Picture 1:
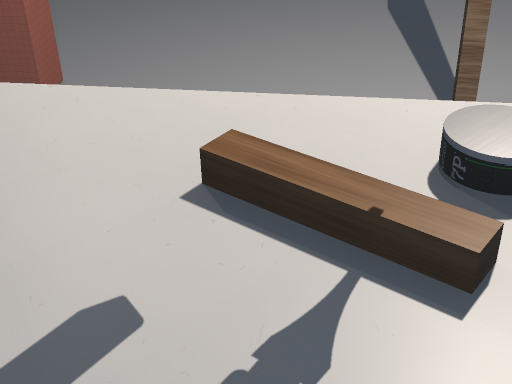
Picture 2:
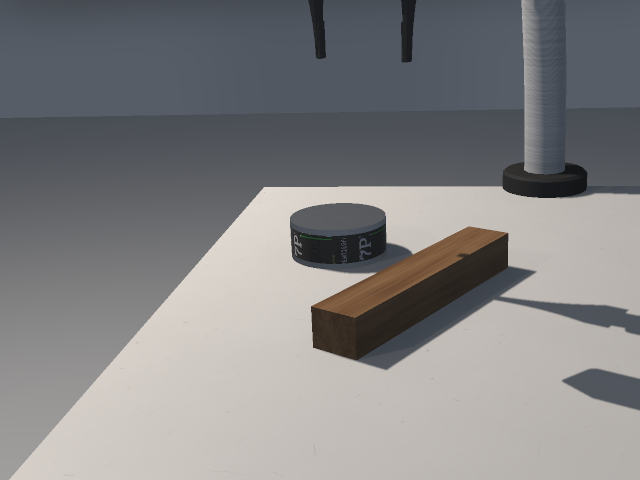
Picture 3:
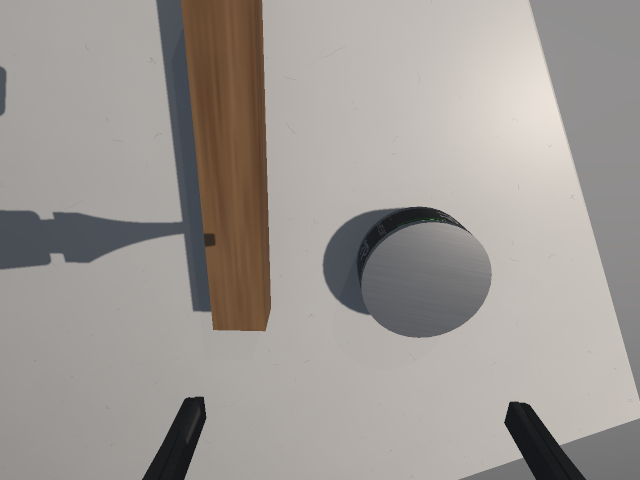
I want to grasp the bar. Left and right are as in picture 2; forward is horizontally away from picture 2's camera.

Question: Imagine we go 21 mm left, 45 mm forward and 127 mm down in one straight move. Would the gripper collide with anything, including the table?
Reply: No
